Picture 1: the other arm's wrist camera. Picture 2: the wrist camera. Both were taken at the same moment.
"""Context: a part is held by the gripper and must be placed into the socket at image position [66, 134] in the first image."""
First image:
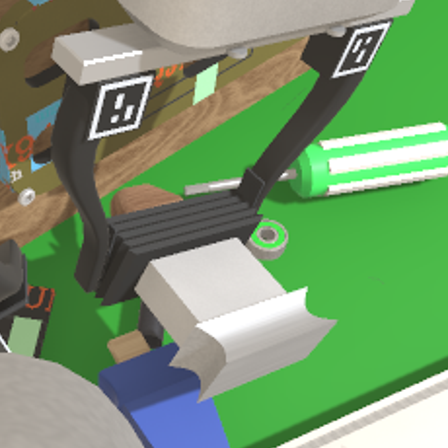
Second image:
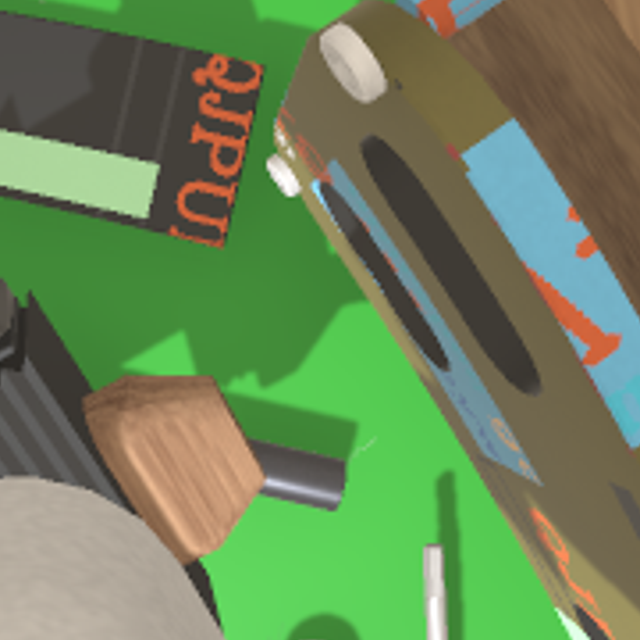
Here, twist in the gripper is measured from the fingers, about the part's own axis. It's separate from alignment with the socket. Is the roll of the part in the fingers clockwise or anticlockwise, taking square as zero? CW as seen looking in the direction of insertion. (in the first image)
clockwise

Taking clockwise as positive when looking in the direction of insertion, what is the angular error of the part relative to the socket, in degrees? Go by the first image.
21°

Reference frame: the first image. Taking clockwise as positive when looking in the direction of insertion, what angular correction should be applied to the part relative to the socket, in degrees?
-21°

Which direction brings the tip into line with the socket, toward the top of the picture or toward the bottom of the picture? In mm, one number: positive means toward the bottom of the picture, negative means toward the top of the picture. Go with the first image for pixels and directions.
-1

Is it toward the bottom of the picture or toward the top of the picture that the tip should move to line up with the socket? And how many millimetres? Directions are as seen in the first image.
1 mm up

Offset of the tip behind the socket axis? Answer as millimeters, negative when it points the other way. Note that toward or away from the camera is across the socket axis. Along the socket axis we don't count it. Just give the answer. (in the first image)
15

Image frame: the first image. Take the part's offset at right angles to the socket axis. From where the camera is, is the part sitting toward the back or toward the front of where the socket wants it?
back

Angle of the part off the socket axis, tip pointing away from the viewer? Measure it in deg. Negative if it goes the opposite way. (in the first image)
1

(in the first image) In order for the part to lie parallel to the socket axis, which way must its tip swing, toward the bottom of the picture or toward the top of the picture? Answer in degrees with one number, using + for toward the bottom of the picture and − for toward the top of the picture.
6

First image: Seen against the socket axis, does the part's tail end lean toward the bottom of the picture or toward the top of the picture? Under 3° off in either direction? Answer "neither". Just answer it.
down

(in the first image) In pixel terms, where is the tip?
x=130, y=196

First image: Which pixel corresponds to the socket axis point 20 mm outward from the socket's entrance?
x=103, y=168

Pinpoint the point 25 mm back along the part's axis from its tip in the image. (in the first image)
x=173, y=247

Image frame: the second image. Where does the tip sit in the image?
x=239, y=427

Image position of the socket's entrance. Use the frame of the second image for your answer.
x=384, y=277

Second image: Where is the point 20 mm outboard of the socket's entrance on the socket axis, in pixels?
x=255, y=366

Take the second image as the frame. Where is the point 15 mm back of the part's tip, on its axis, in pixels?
x=145, y=477

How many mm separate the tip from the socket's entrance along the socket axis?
26 mm

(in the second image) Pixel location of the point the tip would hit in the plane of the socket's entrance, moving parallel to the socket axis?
x=394, y=320

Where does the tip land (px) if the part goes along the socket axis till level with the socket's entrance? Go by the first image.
x=82, y=152

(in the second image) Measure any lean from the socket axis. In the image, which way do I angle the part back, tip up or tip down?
Tip up
